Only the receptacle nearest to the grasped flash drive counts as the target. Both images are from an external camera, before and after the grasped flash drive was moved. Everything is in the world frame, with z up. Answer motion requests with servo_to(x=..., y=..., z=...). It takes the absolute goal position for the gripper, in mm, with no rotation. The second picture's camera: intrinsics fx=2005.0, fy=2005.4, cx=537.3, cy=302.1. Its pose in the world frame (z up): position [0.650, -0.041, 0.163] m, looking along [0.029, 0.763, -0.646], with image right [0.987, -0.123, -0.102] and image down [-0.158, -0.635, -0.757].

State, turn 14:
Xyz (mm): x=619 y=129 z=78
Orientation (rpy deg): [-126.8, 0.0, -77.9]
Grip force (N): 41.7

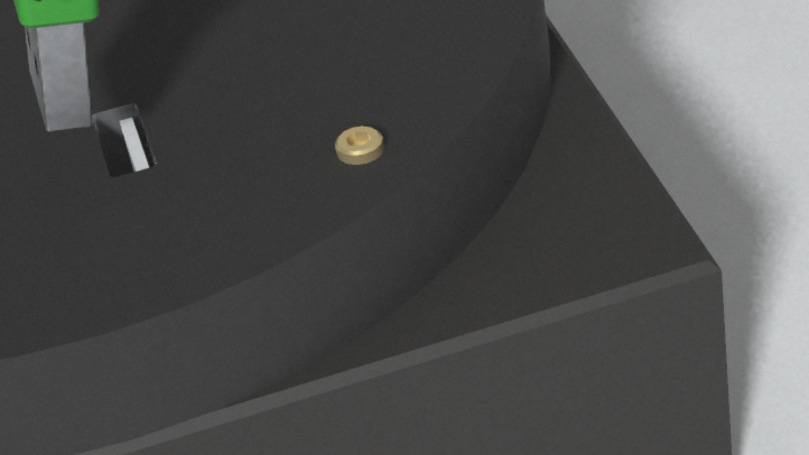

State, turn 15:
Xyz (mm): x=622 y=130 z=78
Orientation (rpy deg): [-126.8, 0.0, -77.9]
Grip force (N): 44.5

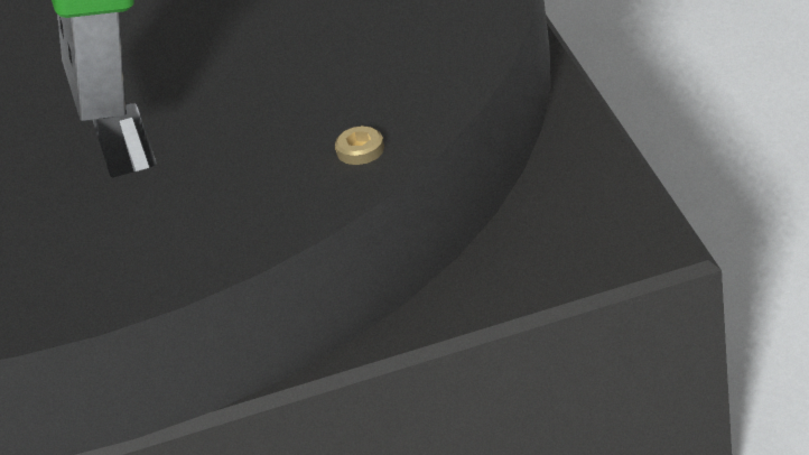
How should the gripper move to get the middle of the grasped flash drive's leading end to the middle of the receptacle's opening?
servo_to(x=623, y=133, z=70)
